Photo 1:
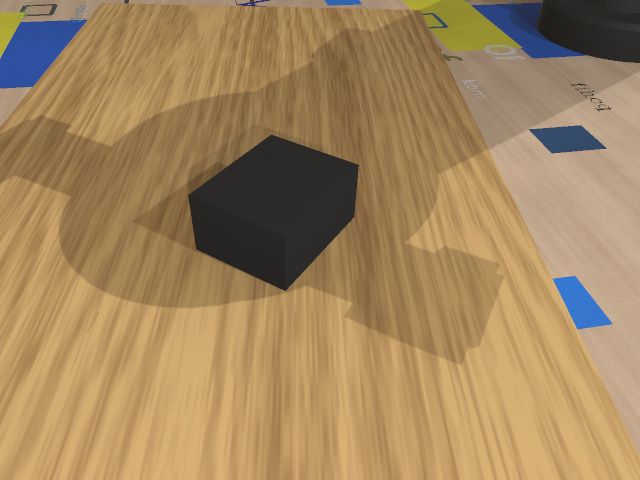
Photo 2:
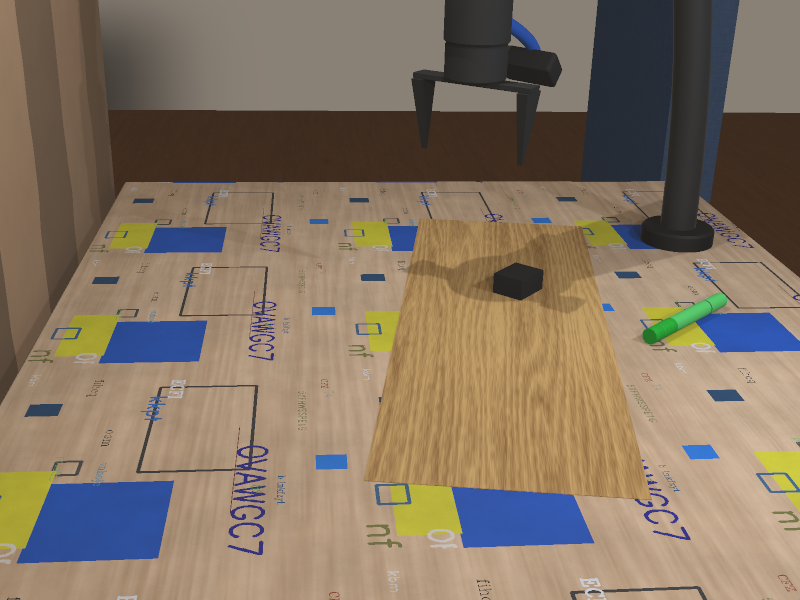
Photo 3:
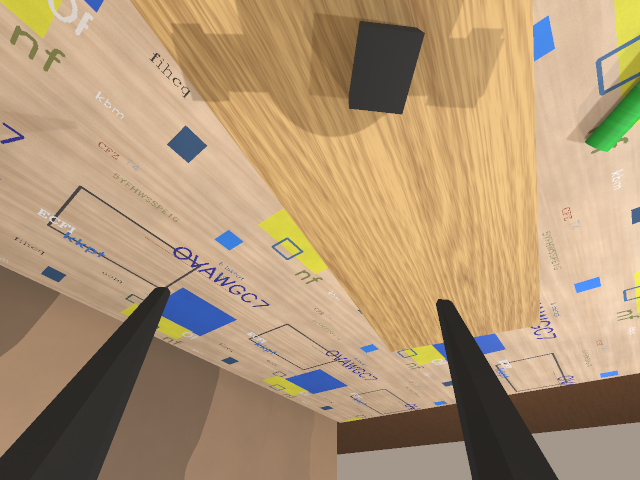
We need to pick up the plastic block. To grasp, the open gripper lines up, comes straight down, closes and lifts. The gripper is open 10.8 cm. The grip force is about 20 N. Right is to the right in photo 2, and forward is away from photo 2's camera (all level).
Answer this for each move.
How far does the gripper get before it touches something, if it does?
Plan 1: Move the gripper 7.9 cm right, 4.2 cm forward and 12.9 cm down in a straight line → All the way
